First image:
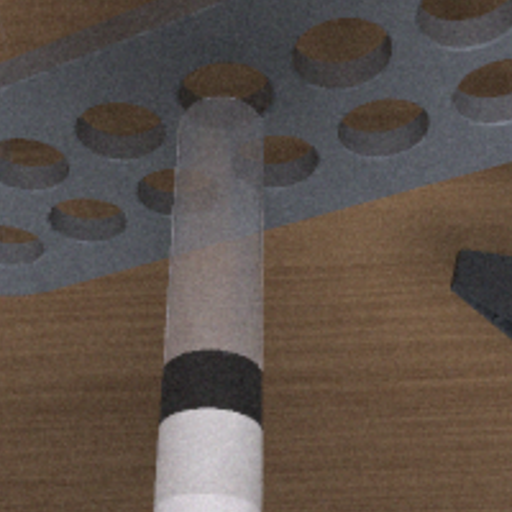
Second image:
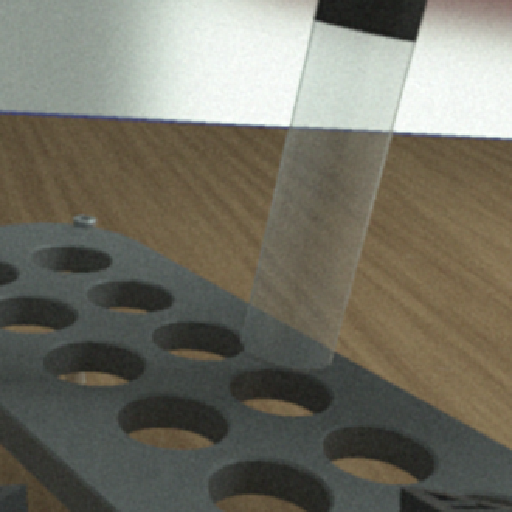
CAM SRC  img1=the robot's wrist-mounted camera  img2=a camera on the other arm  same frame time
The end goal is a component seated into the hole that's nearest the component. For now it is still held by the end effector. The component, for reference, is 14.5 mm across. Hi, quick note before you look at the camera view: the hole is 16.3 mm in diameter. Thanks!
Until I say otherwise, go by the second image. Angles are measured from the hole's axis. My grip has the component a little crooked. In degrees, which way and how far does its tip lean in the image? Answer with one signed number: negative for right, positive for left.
4°

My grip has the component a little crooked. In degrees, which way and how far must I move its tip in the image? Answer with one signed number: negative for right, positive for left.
-4°

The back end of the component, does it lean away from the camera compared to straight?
Yes

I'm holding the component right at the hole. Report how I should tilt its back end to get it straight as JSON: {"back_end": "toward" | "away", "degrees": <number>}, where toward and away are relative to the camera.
{"back_end": "toward", "degrees": 4}

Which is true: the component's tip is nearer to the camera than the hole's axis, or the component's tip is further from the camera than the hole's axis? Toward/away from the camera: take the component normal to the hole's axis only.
further
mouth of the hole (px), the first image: (225, 97)
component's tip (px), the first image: (221, 124)
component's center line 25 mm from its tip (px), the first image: (217, 242)
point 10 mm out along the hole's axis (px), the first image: (225, 144)
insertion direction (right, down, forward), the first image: [0.00, -0.91, 0.41]
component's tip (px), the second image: (285, 354)
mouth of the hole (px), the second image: (280, 389)
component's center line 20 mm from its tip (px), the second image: (314, 233)
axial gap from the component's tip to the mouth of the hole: 5.8 mm
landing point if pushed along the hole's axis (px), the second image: (279, 387)
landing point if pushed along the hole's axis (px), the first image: (221, 97)

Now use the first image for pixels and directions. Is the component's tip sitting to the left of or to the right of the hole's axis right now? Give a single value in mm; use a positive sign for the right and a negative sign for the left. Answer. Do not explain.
-0.7
